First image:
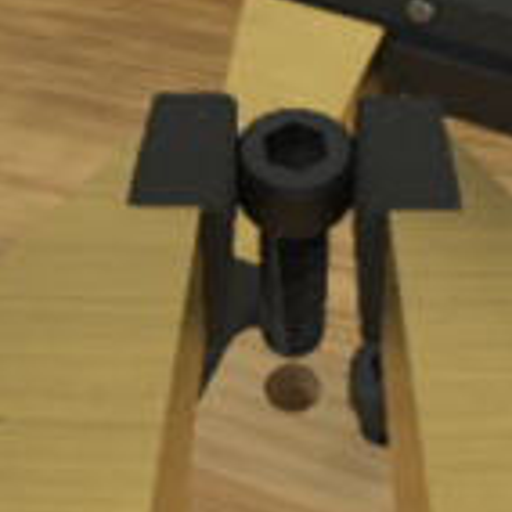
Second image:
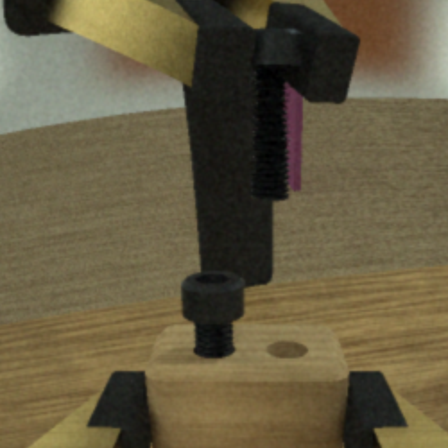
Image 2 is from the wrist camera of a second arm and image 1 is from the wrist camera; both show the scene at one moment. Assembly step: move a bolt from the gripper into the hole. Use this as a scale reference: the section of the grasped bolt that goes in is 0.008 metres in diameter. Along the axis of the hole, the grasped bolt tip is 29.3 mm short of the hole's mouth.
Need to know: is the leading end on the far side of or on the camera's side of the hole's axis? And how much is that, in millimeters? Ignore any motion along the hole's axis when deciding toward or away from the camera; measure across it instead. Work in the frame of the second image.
8.8 mm to the far side
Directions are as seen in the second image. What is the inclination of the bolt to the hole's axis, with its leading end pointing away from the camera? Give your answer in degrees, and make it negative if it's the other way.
0
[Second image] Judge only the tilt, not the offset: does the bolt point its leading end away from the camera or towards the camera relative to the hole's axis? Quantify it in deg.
0 deg
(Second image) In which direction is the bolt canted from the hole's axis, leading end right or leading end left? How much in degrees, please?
0 deg
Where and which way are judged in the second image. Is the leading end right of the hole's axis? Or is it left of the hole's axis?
left
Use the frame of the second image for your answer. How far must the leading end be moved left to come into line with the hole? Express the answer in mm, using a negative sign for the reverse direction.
-4.0
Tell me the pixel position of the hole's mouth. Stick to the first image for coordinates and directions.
(293, 387)
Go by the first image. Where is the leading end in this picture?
(292, 332)
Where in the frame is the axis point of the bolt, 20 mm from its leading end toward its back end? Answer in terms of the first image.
(294, 231)
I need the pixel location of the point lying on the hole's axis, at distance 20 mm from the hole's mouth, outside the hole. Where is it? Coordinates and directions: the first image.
(294, 310)
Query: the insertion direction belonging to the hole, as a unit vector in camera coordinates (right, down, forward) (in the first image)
[-0.02, 0.66, 0.75]
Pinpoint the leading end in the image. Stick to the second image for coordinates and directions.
(269, 198)
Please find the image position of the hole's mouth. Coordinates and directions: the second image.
(286, 349)
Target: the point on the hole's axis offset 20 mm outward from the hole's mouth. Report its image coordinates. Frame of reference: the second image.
(289, 254)
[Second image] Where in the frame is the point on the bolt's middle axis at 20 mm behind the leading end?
(270, 99)
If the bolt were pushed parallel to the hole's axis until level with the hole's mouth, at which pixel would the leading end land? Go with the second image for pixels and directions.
(268, 332)
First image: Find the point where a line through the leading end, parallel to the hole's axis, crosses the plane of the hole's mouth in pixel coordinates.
(291, 445)
